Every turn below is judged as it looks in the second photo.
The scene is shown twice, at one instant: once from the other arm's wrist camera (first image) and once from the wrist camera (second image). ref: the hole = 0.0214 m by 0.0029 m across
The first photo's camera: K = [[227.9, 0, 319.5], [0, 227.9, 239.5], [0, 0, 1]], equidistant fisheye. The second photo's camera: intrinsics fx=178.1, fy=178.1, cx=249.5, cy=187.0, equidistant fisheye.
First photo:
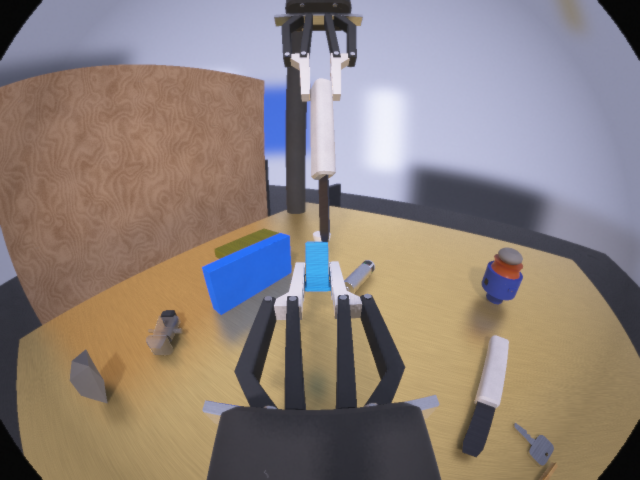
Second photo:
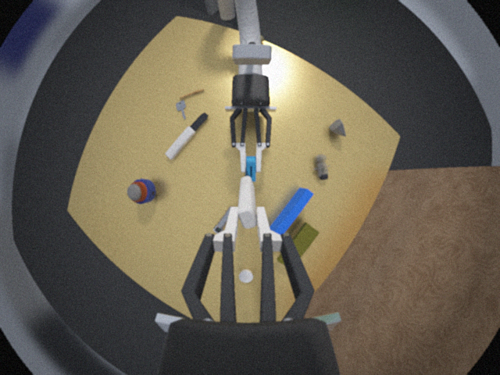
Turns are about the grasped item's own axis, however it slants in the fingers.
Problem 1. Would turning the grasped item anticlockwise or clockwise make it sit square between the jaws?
Clockwise
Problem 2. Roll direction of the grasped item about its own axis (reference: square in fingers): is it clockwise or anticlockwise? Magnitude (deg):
Anticlockwise, 18 degrees
